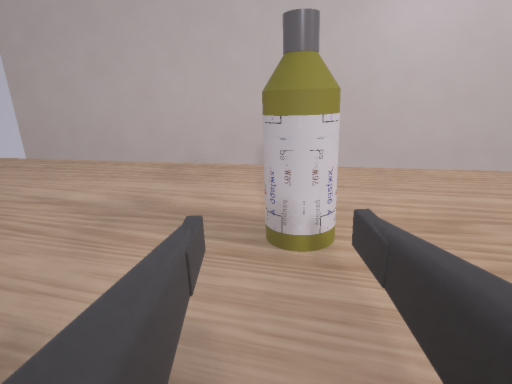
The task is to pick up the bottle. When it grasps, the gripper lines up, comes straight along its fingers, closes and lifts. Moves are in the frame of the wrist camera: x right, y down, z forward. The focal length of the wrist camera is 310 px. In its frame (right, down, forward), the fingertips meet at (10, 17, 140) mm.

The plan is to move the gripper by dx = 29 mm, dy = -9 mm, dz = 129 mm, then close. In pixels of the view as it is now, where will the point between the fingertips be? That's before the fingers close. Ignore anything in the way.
(301, 201)

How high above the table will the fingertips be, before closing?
36 mm

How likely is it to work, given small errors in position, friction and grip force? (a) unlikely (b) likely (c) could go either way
b

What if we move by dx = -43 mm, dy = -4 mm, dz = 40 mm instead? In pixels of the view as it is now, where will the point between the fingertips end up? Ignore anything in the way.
(200, 215)

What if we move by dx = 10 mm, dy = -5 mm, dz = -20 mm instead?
(307, 223)
